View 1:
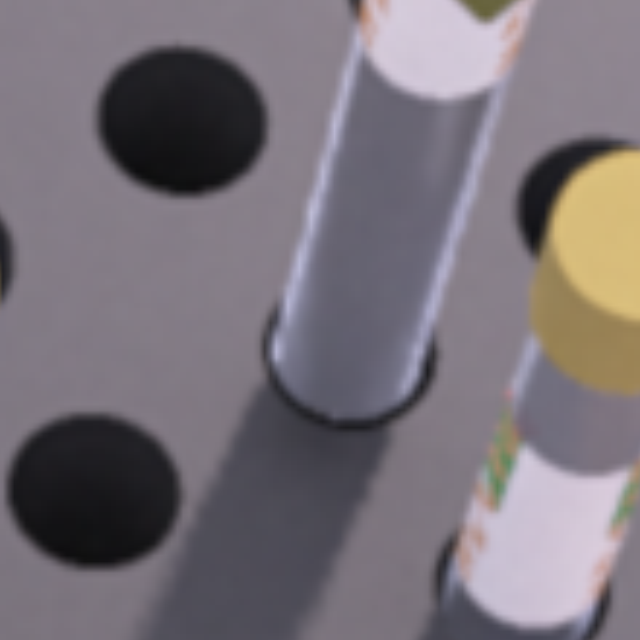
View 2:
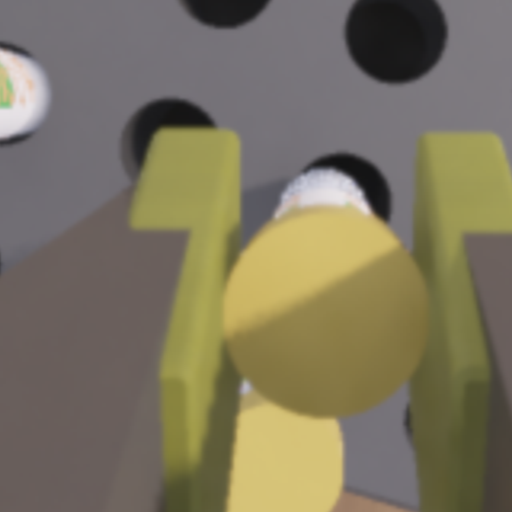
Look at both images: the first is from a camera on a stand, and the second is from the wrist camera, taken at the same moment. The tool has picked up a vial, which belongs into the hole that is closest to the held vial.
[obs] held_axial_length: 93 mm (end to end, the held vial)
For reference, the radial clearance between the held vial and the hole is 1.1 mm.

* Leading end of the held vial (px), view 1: (345, 360)
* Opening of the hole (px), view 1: (349, 351)
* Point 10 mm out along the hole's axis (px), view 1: (369, 285)
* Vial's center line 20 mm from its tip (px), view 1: (384, 223)
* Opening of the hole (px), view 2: (341, 203)
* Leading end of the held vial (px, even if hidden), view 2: (322, 212)
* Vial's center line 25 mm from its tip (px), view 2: (323, 228)
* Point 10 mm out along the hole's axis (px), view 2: (342, 209)
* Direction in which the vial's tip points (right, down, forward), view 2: [-0.02, -0.12, 0.99]
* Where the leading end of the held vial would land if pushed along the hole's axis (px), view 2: (322, 210)
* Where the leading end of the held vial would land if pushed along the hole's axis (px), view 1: (339, 380)

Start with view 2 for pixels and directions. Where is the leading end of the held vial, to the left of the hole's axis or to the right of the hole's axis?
Left

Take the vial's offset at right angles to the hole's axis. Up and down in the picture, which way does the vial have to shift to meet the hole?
Up

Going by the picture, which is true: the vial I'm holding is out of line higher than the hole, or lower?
lower
